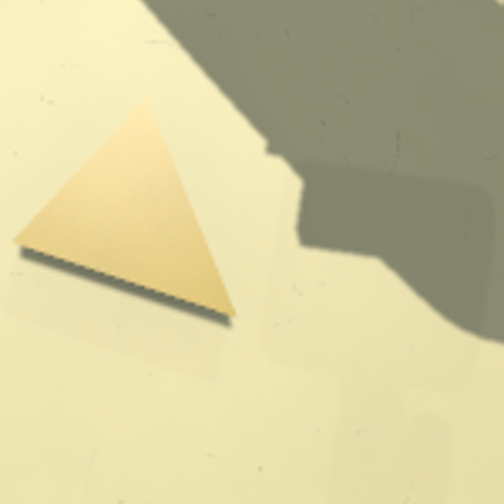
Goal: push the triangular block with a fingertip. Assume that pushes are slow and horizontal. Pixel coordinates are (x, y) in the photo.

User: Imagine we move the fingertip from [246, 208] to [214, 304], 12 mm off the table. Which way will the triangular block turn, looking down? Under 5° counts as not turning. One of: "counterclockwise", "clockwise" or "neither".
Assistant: clockwise
